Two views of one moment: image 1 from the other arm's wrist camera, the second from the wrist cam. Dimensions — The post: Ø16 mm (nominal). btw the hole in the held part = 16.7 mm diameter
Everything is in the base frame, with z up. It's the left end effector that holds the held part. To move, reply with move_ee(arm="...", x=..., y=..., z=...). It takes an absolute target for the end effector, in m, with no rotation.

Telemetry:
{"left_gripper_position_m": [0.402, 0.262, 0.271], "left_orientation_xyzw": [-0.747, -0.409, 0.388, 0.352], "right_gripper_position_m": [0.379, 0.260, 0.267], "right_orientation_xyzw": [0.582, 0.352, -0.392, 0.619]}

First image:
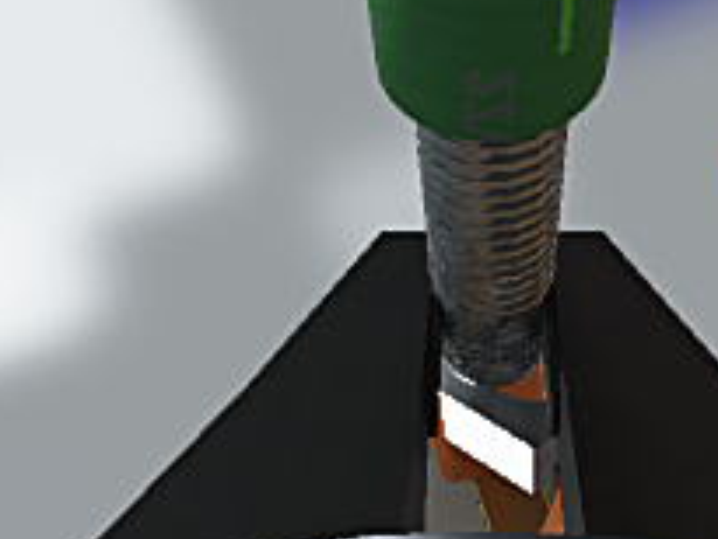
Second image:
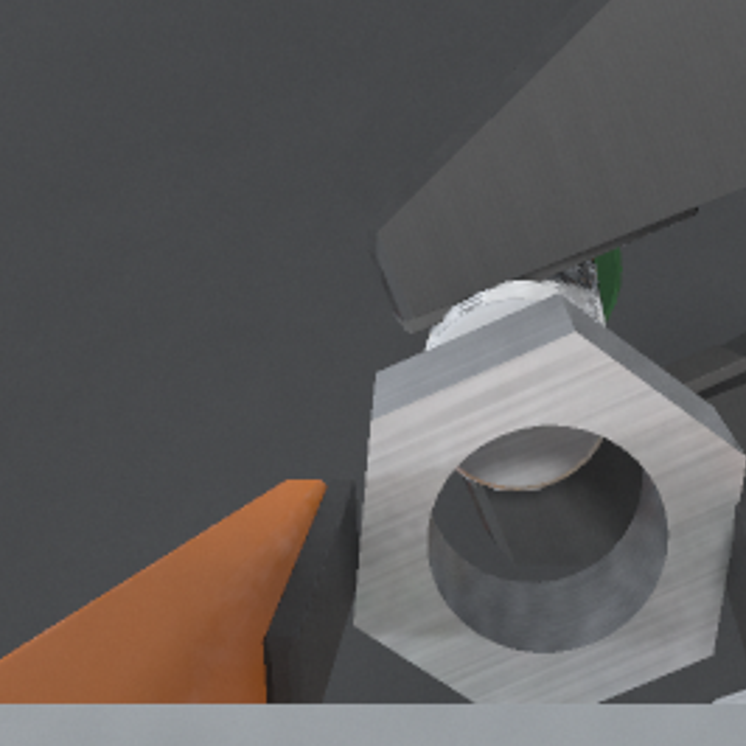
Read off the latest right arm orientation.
[0.582, 0.352, -0.392, 0.619]
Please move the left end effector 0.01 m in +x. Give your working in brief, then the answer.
Now at [0.402, 0.262, 0.271]
Move by [0.010, 0.000, 0.000]
x: 0.402 + 0.010 = 0.412
y: 0.262 + 0.000 = 0.262
z: 0.271 + 0.000 = 0.271
Answer: move_ee(arm="left", x=0.412, y=0.262, z=0.271)
